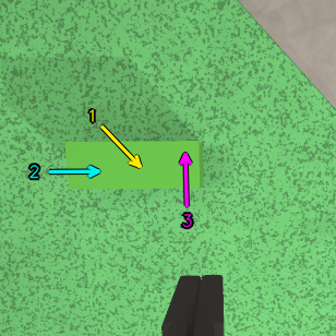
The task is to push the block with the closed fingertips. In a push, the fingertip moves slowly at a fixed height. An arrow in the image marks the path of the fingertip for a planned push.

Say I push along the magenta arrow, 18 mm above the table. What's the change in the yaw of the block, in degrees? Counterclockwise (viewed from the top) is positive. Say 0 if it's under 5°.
31

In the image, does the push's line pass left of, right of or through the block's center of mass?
Right of it

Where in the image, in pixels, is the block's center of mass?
(142, 165)

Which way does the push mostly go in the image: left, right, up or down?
up

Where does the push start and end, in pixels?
From (186, 205) to (185, 154)
